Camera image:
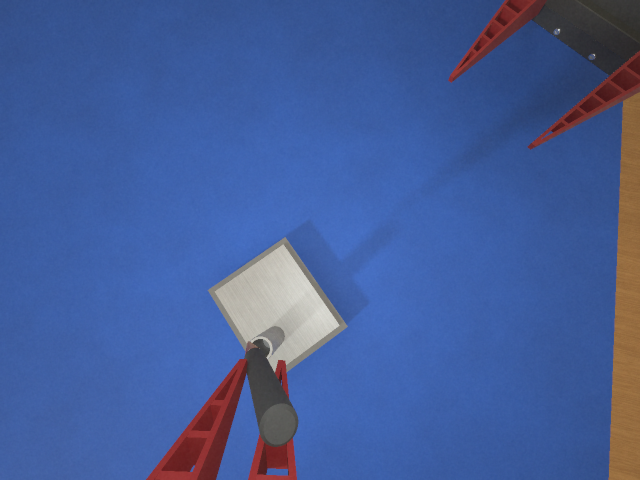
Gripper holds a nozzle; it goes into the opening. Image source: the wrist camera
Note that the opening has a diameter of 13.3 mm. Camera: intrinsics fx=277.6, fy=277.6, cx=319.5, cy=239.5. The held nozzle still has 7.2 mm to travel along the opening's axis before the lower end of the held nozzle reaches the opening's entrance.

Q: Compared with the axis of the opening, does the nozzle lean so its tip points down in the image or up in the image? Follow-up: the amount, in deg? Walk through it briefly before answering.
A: Tip at (248, 342)
50 mm back along its center line: (256, 362)
If it were straight, that would be at (220, 361)
The difference has a component of 3.0 px down in the image
At about 2.26 px/mm, that's 3.0 / 2.26 = 1.3 mm
Its back end leans asin(1.3 / 50) = 1° that way, so its tip points up in the image
Final answer: 1 deg up
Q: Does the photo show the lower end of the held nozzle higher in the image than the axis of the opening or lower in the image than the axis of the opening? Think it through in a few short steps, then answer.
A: Tip at (248, 342), opening at (260, 349)
Gap along the axis ≈ 7.2 mm
Pushed straight in, it lands at (251, 340)
Its miss has a component of 8.4 px up in the image
Scale that way ≈ 1.58 px/mm
Offset = 8.4 / 1.58 = 5.3 mm
Final answer: Higher
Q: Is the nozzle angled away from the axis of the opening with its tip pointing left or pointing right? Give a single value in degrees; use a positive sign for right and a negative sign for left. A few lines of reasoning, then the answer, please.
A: Tip at (248, 342)
50 mm back along its center line: (256, 362)
If it were straight, that would be at (220, 361)
The difference has a component of 34.1 px right
At about 2.11 px/mm, that's 34.1 / 2.11 = 16.2 mm
Its back end leans asin(16.2 / 50) = 19° that way, so its tip points left
Final answer: -19
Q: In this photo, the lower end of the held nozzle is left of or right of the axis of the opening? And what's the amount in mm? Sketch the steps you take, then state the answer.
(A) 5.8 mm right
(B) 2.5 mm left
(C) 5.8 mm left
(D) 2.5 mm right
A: Tip at (248, 342), opening at (260, 349)
Gap along the axis ≈ 7.2 mm
Pushed straight in, it lands at (251, 340)
Its miss has a component of 8.7 px left
Scale that way ≈ 1.49 px/mm
Offset = 8.7 / 1.49 = 5.8 mm
Final answer: C
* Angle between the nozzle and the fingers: 36 deg
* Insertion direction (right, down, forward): [0.01, 0.19, 0.98]
